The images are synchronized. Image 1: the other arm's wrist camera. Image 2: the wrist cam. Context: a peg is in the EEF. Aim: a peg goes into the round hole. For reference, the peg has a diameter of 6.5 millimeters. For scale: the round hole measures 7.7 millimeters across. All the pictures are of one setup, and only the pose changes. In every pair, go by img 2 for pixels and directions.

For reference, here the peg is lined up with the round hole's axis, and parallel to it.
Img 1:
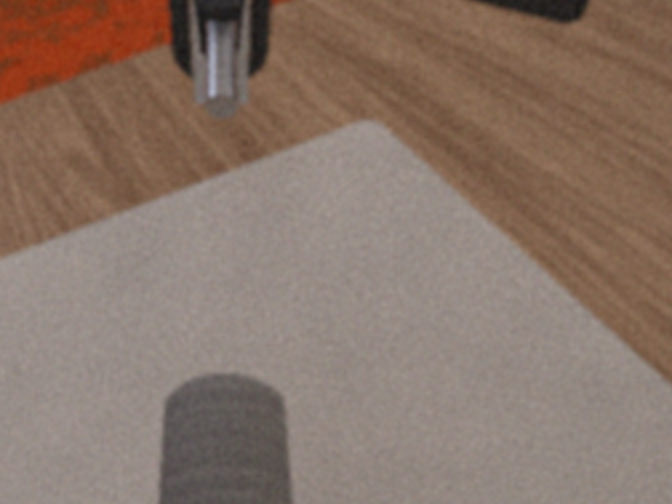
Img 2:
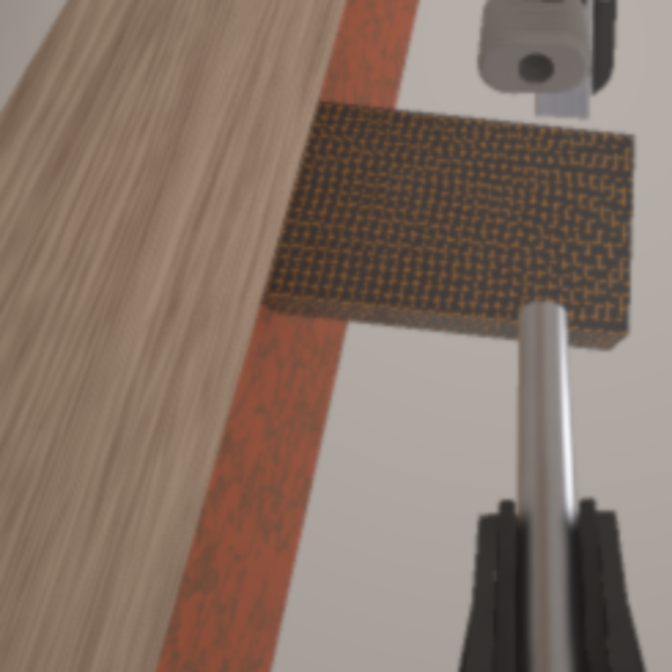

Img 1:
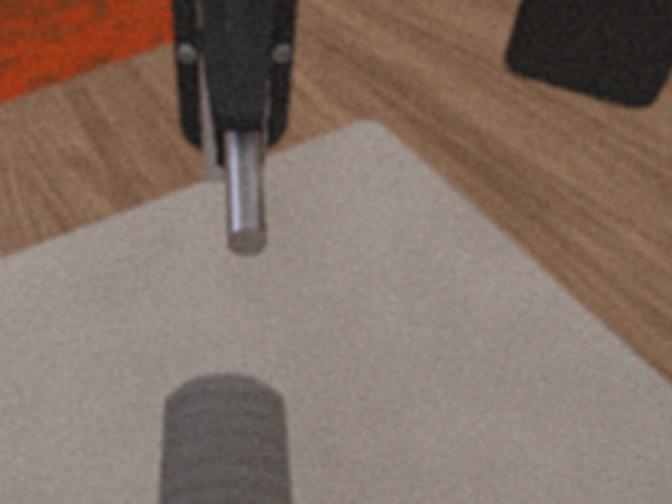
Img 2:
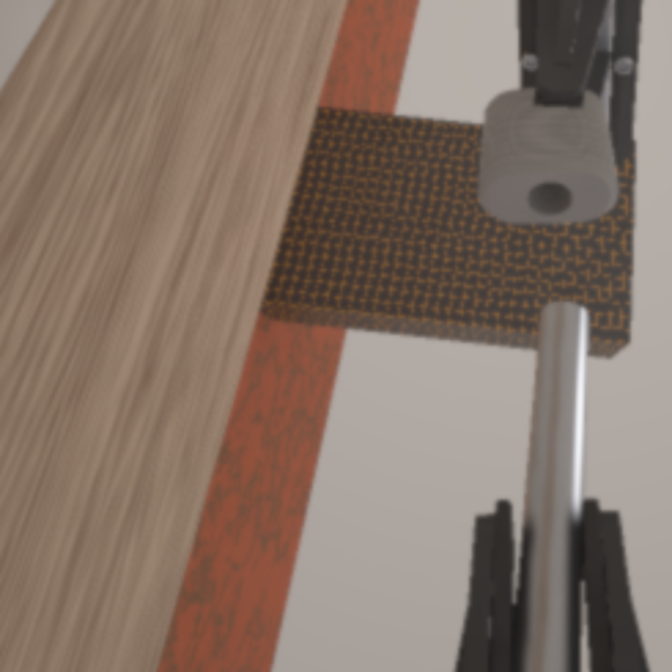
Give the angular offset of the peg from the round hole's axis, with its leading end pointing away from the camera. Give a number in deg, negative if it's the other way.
0

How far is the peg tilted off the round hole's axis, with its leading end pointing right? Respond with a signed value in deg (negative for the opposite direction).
+5

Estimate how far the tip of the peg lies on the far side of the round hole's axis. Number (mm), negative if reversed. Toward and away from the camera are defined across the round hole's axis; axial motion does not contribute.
-3.7

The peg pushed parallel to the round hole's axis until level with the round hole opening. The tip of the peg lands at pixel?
(556, 182)

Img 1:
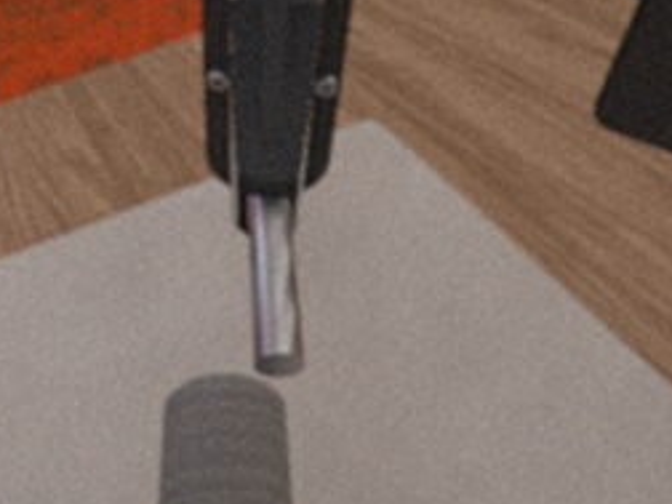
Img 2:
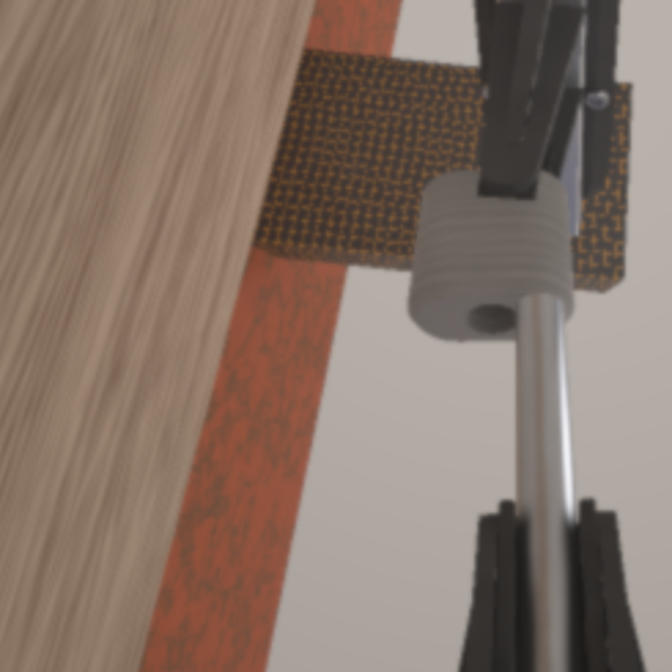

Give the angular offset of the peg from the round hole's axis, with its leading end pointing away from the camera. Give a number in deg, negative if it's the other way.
0

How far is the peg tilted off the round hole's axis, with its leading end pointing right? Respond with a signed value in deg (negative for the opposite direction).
-1

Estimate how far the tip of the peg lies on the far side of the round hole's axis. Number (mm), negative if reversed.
-7.3

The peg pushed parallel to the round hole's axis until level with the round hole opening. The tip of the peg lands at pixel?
(539, 289)

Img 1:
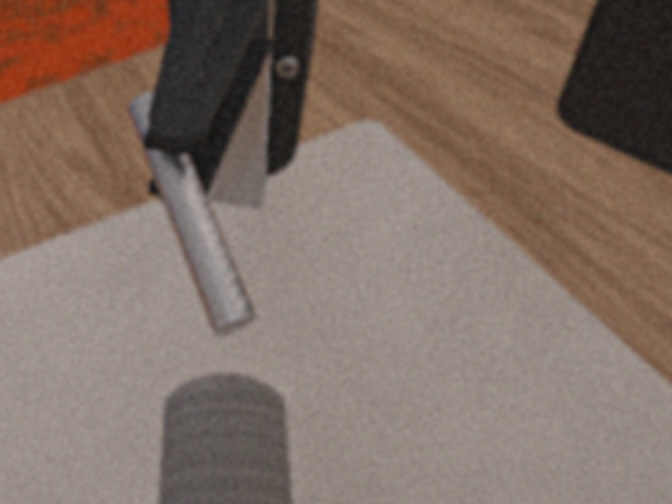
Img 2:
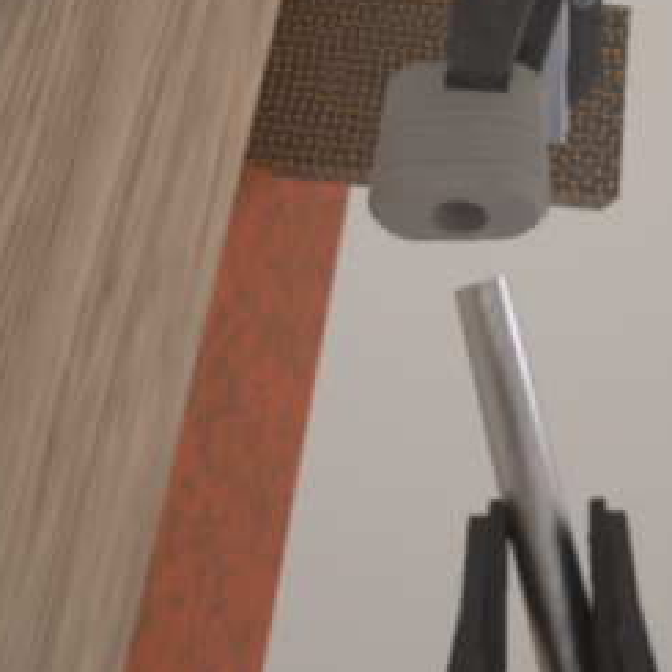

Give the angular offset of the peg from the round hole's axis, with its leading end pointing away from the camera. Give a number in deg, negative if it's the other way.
-20

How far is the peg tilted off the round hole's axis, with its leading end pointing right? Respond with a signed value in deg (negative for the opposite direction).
-17

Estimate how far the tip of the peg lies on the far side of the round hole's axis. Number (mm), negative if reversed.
-2.0

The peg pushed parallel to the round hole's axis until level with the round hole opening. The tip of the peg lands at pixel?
(483, 209)
